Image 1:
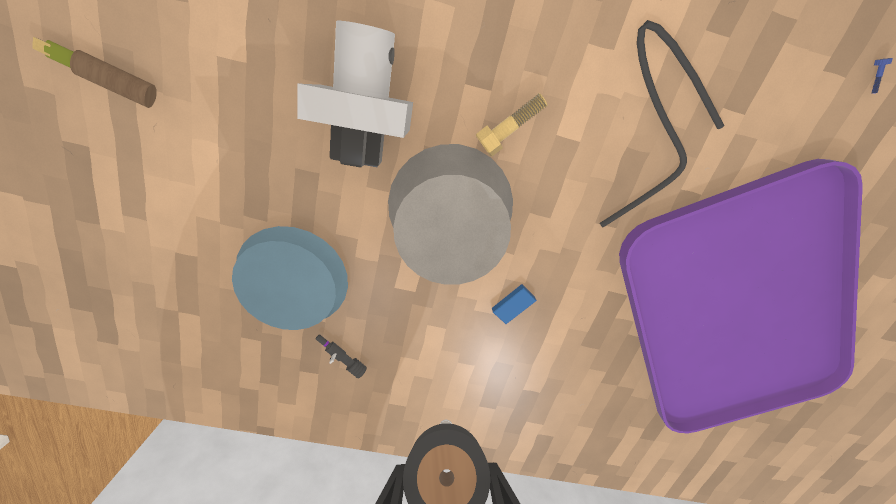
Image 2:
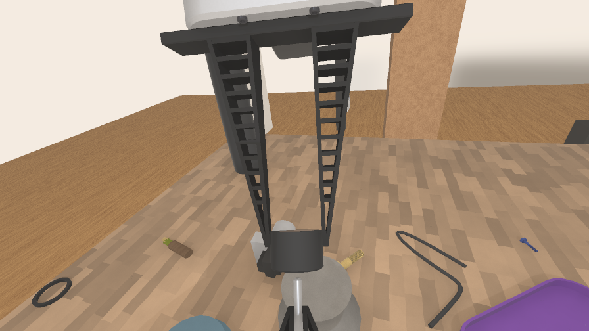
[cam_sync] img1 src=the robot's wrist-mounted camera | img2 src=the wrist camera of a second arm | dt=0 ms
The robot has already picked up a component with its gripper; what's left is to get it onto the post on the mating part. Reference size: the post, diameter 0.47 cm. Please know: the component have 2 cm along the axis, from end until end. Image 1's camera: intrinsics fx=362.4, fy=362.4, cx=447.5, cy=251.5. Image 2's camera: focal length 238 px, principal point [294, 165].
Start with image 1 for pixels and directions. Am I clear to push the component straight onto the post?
Yes. It's lined up and straight, so guide it straight on.
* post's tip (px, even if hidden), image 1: [446, 461]
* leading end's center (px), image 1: [446, 464]
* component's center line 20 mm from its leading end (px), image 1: [446, 477]
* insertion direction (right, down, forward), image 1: [-0.01, 0.33, 0.94]
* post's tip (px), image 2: [297, 278]
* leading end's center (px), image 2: [297, 267]
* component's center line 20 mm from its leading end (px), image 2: [296, 231]
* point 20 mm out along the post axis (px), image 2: [296, 241]
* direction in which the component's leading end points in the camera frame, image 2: [0.02, 0.97, -0.22]
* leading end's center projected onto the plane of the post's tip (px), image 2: [297, 278]
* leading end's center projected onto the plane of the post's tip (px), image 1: [446, 461]
